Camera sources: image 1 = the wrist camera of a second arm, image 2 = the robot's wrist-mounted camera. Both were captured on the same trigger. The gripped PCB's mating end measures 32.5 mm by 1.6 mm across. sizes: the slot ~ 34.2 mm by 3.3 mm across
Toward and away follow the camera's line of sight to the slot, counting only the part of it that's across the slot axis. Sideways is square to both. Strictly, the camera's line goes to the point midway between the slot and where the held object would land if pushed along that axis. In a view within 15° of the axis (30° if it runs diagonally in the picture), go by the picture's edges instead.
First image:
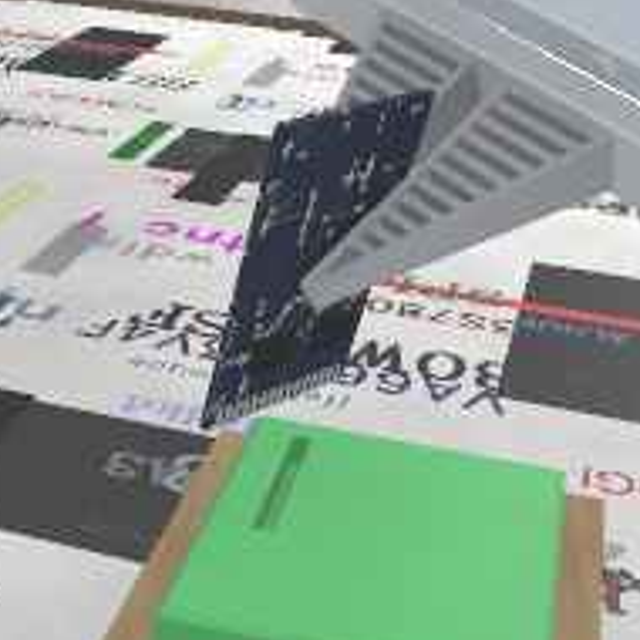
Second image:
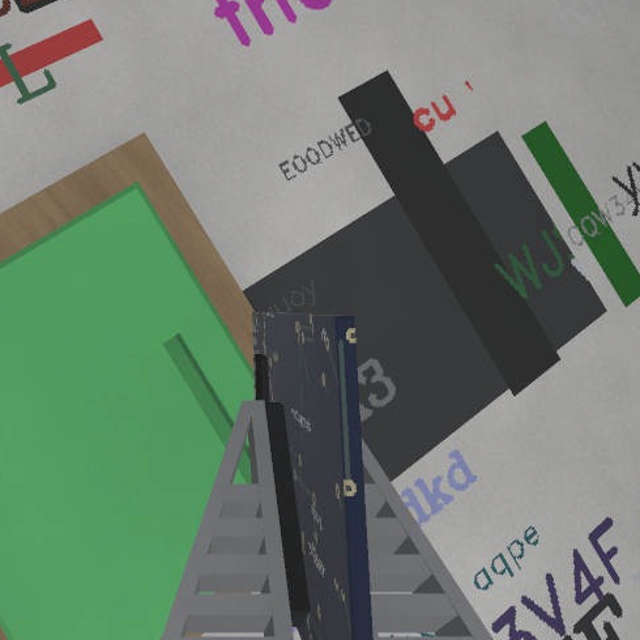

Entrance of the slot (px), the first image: (283, 479)
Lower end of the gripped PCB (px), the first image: (272, 402)
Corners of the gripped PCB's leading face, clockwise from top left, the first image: (198, 427), (334, 374), (341, 379), (205, 432)
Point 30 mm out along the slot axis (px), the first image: (301, 322)
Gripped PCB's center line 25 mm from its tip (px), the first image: (309, 277)
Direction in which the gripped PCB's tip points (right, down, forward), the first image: [-0.17, 0.75, 0.64]
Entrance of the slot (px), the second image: (221, 420)
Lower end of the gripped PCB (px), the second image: (259, 417)
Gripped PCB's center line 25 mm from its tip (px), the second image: (288, 451)
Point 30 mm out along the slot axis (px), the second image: (285, 460)
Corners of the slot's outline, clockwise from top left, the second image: (164, 343), (179, 332), (279, 498), (264, 510)
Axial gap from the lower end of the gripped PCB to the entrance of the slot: 15.4 mm
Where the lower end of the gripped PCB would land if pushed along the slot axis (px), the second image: (230, 402)
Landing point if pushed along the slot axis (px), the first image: (264, 480)

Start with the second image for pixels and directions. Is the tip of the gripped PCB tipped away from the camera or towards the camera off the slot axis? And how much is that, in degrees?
11 degrees away

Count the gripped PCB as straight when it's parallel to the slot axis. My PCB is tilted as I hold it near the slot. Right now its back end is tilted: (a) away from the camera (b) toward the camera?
b

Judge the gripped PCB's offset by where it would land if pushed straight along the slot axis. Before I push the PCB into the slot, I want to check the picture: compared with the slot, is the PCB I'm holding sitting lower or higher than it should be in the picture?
higher

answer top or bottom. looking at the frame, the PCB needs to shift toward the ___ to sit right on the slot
bottom

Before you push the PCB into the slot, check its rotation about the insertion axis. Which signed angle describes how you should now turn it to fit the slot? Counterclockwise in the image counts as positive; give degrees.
+32°

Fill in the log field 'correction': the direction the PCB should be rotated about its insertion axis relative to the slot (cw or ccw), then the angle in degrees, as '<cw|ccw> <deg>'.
ccw 32

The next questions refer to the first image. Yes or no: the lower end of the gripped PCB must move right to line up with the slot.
Yes
